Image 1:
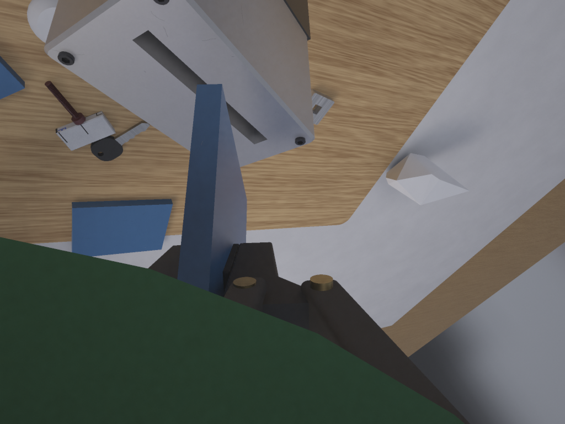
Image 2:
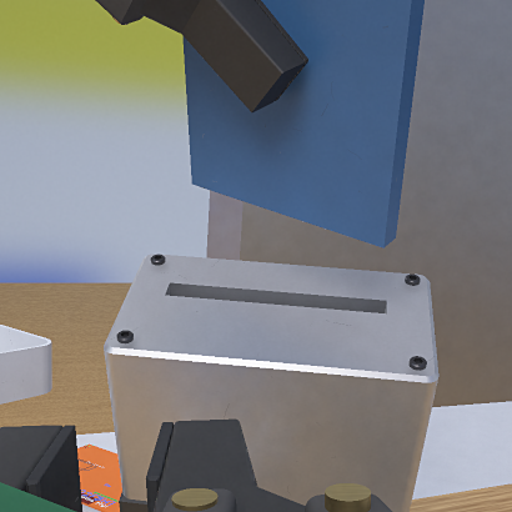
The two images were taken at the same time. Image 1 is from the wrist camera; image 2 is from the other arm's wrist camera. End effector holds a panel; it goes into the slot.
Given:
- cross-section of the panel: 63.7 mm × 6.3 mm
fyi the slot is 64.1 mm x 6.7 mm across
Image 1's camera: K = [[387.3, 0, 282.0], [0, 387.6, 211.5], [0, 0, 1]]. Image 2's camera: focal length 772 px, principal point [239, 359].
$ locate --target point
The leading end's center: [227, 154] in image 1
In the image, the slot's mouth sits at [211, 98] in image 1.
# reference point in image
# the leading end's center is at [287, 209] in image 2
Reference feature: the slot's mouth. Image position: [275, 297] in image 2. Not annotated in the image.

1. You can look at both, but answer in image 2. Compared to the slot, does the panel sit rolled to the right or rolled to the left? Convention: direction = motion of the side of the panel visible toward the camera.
Left
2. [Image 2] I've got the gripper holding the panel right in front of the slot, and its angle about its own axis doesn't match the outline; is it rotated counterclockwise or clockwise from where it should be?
It's rotated 29° clockwise from where it should be.
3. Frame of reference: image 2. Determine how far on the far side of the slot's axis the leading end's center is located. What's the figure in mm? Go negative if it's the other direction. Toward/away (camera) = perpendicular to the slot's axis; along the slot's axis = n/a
7
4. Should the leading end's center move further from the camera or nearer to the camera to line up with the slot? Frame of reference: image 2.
Nearer
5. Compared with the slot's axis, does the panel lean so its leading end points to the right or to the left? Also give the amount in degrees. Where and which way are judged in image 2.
Right, 1°
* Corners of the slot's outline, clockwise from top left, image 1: [132, 40], [148, 30], [267, 139], [254, 144]
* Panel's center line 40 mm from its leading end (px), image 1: [221, 274]
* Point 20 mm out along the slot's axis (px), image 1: [208, 145]
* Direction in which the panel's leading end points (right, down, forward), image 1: [-0.02, -0.90, 0.43]
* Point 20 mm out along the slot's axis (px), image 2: [277, 237]
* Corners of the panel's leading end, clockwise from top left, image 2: [191, 184], [205, 176], [395, 238], [383, 248]
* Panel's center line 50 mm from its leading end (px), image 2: [291, 18]
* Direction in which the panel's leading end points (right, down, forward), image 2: [0.02, 0.78, 0.62]
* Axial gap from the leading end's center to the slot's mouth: 25 mm
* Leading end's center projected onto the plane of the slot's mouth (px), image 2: [283, 285]
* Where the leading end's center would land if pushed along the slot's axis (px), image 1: [229, 94]
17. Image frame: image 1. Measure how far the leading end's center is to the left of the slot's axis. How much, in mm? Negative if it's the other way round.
-6
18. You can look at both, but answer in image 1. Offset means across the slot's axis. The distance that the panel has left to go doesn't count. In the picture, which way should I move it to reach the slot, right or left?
left
